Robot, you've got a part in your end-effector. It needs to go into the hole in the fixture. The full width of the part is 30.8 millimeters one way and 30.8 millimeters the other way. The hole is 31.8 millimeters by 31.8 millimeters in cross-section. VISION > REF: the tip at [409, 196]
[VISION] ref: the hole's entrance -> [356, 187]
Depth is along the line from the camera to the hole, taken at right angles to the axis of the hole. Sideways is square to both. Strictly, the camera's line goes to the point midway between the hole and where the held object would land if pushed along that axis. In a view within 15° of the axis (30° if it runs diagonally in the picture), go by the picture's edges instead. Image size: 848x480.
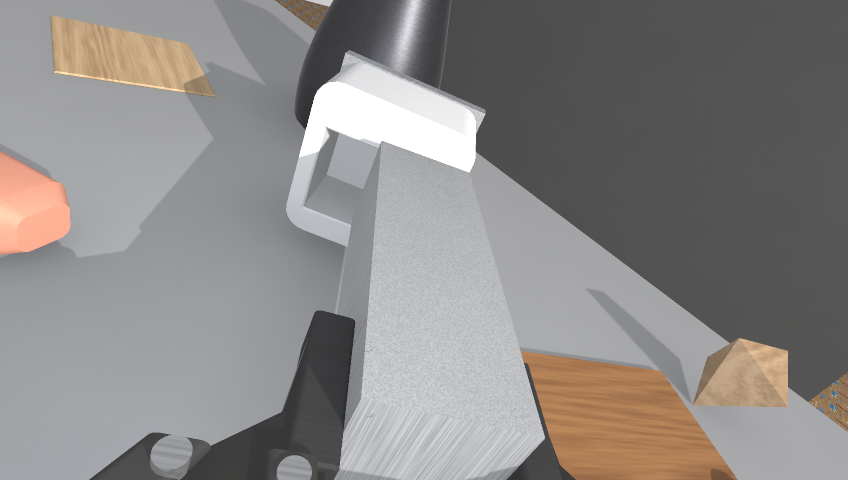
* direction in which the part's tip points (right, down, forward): [-0.05, -0.57, 0.82]
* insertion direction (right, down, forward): [0.10, -0.52, 0.85]
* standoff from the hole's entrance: 4.1 mm
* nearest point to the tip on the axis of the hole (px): [354, 192]
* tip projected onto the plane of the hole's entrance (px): [410, 191]
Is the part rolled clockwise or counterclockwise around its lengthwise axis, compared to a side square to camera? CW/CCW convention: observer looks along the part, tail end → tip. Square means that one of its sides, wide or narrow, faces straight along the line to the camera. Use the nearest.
clockwise
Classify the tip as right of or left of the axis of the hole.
right
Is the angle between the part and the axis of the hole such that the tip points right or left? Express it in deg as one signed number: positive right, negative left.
-9
